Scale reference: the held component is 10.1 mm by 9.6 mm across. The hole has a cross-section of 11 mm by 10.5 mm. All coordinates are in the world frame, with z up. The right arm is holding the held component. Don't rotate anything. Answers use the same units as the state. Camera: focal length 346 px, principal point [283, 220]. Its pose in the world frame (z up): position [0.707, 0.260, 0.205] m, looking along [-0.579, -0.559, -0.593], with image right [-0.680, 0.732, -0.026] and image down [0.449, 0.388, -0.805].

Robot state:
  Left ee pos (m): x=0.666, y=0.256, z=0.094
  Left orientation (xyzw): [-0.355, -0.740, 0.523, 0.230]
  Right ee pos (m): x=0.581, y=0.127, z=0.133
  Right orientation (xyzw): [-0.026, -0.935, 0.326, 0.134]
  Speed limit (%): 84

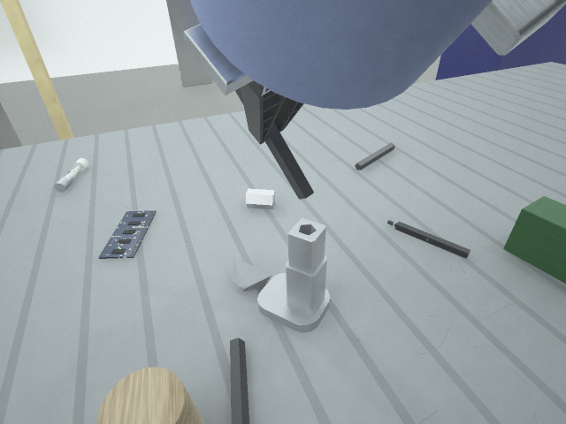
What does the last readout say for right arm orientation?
[-0.026, -0.935, 0.326, 0.134]
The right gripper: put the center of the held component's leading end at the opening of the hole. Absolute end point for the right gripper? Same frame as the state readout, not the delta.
x=0.581, y=0.127, z=0.109
